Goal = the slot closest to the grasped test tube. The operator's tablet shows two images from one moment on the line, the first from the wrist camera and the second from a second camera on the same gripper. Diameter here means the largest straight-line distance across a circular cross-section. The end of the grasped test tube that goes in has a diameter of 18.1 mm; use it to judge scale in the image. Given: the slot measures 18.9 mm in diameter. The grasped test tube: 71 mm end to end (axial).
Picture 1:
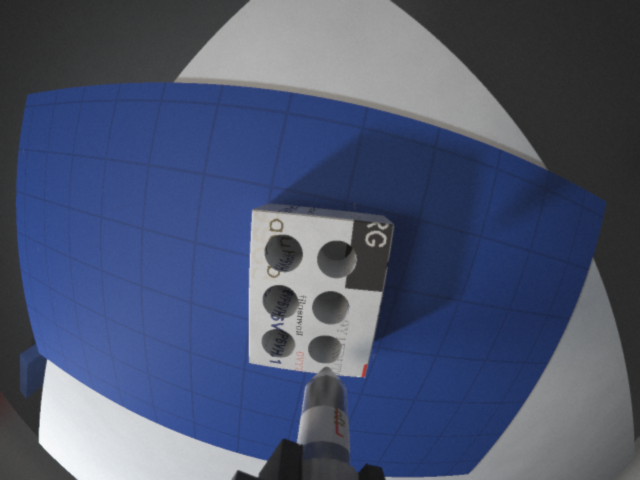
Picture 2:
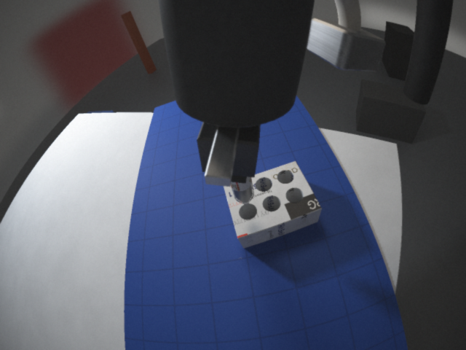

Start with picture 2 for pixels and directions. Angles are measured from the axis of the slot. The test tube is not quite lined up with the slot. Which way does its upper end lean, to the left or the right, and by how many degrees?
To the right, 2°
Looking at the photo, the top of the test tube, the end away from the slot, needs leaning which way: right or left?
left
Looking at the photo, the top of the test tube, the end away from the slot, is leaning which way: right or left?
right
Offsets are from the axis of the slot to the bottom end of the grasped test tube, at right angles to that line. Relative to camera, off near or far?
Near
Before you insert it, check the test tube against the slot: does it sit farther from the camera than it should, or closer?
Closer
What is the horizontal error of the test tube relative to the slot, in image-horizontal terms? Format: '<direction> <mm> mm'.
right 1.1 mm
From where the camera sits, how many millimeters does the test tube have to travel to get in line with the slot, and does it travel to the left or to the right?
1.1 mm, to the left
